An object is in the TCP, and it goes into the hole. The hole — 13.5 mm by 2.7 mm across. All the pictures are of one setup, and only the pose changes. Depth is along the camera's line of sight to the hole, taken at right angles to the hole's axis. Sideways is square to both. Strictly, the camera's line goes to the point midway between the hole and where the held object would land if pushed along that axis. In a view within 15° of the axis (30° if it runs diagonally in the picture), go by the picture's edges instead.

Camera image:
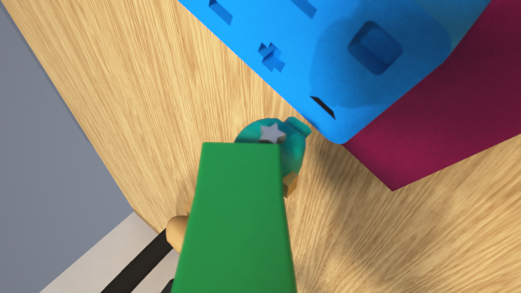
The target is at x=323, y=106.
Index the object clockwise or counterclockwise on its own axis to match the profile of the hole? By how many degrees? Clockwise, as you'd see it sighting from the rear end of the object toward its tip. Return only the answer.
18 degrees clockwise
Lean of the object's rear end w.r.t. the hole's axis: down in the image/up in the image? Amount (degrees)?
0 degrees
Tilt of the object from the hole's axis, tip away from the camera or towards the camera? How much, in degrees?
5 degrees towards
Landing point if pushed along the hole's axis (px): x=312, y=110
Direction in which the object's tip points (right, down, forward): [0.65, -0.64, 0.40]

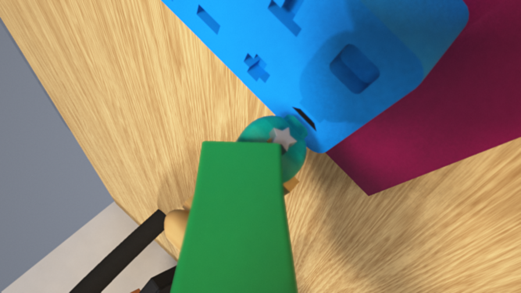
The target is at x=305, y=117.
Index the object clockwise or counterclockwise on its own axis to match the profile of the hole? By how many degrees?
0 degrees
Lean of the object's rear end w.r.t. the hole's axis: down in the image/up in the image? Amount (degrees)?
0 degrees
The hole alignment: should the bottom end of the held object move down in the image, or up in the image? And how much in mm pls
0.2 mm down
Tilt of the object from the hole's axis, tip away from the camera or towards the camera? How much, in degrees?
0 degrees
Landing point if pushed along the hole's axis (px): x=305, y=117
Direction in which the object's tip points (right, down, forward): [0.63, -0.60, 0.49]

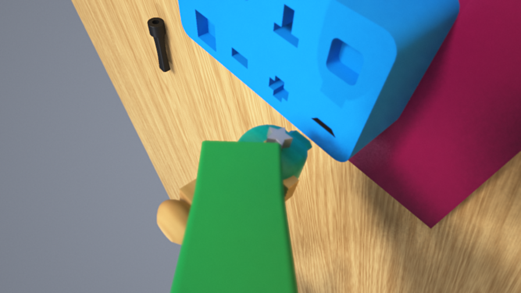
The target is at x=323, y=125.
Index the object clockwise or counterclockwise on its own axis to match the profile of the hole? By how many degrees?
1 degree counterclockwise
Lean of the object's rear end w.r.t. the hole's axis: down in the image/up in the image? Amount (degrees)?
1 degree up
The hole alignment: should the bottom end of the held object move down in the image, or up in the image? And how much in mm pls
1.2 mm down
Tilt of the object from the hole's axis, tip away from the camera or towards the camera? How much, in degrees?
9 degrees away
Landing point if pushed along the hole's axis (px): x=324, y=121
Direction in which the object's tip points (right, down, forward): [0.70, -0.45, 0.56]

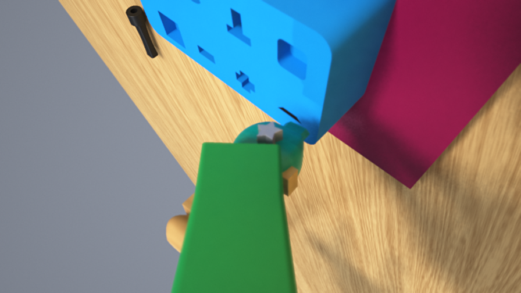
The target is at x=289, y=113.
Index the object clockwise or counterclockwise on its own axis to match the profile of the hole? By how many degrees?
9 degrees clockwise
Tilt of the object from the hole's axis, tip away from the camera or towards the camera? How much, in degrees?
10 degrees away
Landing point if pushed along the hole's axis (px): x=311, y=113
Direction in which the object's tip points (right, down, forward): [0.63, -0.60, 0.49]

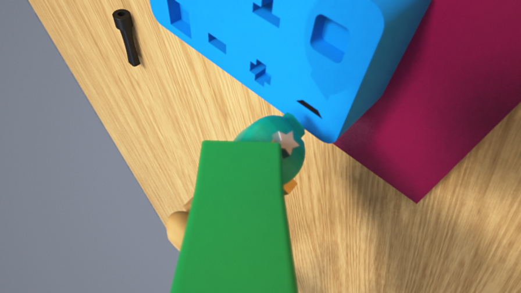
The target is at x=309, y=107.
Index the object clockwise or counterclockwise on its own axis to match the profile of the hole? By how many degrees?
30 degrees counterclockwise
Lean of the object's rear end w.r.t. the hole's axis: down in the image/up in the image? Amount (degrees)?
5 degrees down
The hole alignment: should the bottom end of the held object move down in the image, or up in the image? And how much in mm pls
1.3 mm up
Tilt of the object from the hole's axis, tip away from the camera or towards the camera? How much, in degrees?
2 degrees away
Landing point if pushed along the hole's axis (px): x=314, y=108
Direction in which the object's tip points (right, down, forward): [0.61, -0.62, 0.49]
